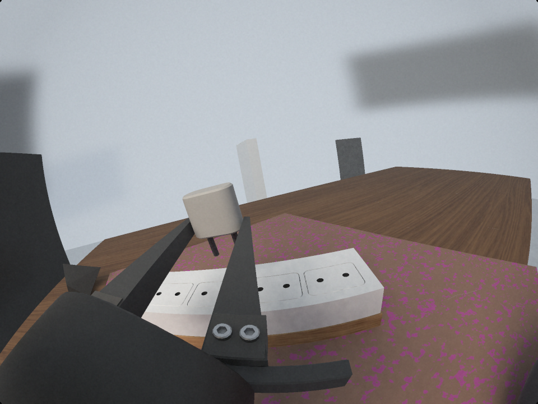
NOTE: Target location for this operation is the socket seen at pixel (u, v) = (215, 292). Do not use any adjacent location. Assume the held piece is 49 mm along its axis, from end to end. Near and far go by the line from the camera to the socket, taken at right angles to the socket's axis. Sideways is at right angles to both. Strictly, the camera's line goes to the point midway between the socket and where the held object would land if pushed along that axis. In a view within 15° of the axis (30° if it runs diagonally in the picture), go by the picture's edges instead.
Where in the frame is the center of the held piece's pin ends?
(228, 253)
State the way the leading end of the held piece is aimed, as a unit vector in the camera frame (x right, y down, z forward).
[0.24, 0.93, 0.27]
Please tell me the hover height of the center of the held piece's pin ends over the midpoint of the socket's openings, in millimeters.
26.2 mm
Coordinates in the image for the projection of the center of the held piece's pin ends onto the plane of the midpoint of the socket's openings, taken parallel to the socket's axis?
(236, 283)
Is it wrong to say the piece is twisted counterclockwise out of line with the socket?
Yes
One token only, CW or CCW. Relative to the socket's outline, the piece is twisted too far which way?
CW
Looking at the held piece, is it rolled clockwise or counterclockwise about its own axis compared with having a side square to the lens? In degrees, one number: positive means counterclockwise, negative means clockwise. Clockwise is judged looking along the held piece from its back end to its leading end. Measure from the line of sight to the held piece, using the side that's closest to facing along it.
-26
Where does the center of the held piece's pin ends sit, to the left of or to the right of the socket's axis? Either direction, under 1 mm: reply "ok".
Right
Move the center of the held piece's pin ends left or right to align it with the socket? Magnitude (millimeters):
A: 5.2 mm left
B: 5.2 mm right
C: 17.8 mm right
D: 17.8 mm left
D
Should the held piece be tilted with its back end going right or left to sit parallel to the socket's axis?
Right
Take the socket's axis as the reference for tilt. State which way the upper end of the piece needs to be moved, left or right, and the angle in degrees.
Right, 5 degrees
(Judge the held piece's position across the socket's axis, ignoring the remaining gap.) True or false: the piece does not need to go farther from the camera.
True
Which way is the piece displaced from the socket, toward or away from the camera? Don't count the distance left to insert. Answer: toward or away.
away
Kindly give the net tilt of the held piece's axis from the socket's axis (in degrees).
5 deg
